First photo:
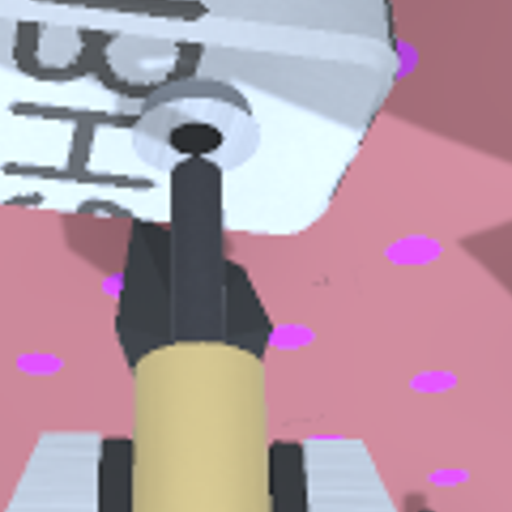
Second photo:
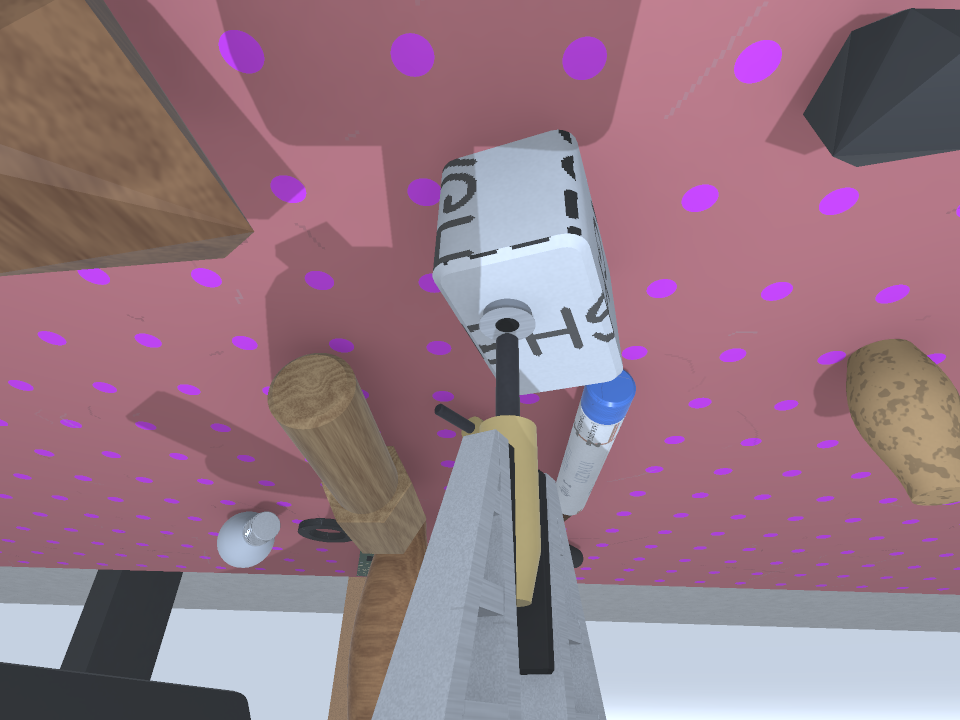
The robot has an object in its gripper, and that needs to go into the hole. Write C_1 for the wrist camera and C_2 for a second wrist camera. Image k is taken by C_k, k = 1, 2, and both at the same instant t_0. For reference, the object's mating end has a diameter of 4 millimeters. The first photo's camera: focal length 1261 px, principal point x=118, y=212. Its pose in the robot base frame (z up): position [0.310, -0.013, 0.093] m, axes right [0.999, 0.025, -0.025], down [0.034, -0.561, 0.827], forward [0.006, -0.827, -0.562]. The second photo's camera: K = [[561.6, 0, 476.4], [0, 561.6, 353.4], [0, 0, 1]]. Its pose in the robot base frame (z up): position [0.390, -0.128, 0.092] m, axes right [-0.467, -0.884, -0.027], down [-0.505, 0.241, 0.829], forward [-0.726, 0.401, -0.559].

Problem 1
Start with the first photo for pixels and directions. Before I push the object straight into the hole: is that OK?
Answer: Yes. It's lined up and straight, so slide it straight in.
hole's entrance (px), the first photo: x=195, y=138
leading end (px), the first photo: x=196, y=167
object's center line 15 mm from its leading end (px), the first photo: x=198, y=335
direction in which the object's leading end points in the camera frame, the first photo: [0.02, -0.83, 0.56]
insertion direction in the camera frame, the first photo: [0.02, -0.83, 0.56]
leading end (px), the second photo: x=507, y=337
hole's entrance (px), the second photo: x=507, y=325
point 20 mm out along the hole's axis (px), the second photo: x=507, y=424
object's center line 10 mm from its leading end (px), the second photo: x=507, y=385
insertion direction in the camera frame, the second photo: [0.03, -0.83, 0.56]
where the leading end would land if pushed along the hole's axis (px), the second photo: x=507, y=325
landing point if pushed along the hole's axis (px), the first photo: x=195, y=138
